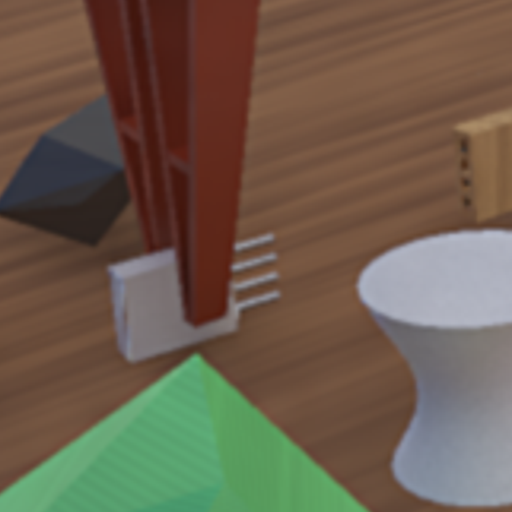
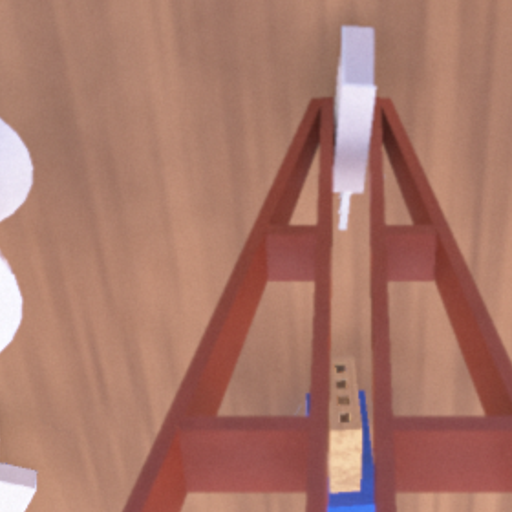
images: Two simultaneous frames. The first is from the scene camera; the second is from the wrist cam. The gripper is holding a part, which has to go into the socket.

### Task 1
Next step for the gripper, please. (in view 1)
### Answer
Swing the part's tail end 3° to the near side, pivoting on its tip. Roll it 5° counterclockwise, as seen from its tail end. Shift the part 4.6 mm toward the top of the picture and 2.3 mm to the near side. Then guide it straight in.

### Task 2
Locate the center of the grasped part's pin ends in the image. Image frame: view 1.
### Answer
(276, 267)

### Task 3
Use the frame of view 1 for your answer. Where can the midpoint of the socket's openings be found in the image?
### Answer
(464, 174)

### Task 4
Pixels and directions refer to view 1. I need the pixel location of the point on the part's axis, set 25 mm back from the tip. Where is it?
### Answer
(134, 311)

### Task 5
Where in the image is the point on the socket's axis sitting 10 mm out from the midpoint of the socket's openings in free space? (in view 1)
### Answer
(416, 191)

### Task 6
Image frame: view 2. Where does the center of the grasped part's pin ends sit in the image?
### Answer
(342, 203)

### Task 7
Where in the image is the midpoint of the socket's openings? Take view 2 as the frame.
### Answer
(342, 391)

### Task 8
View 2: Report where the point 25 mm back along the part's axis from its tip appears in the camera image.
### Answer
(356, 69)

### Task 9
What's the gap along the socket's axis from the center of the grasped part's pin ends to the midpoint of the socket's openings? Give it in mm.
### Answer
37.9 mm

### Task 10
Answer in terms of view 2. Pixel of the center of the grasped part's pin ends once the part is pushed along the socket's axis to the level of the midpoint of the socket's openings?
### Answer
(340, 368)

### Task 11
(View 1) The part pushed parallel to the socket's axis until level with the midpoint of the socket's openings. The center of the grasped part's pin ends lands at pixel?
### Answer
(467, 203)
